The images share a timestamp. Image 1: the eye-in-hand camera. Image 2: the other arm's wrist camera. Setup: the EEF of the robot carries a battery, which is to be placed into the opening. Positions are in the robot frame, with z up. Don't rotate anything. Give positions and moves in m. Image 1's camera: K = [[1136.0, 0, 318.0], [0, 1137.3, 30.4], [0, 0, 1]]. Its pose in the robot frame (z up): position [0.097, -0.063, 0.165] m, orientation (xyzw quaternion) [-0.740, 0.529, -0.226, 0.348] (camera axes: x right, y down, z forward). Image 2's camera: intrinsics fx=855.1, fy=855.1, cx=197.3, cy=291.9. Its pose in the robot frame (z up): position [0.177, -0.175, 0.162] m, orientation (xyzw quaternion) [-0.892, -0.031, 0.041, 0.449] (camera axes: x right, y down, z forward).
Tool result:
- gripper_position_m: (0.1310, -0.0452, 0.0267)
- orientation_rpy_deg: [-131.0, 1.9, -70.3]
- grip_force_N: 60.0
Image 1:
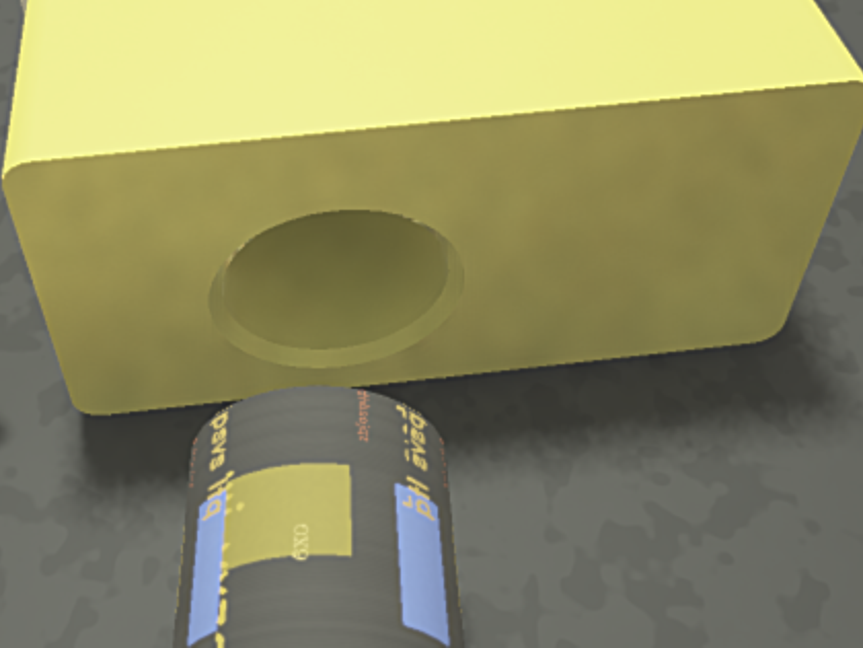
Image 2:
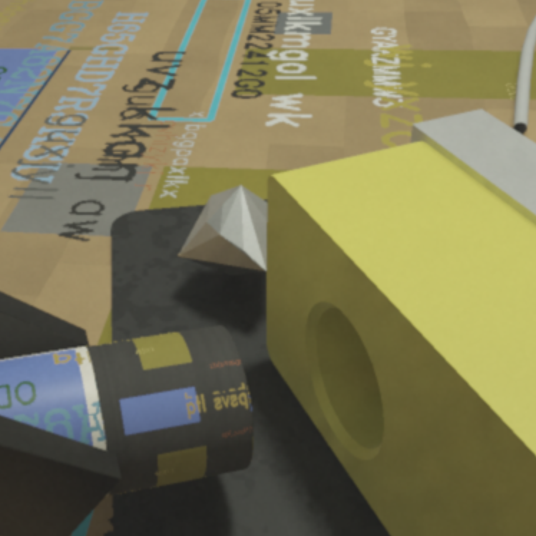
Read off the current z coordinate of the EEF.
0.0267
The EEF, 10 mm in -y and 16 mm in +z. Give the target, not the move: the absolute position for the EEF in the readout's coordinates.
(0.1310, -0.0552, 0.0427)
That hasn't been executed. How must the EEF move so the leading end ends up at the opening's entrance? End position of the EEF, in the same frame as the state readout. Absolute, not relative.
(0.1558, -0.0393, 0.0272)
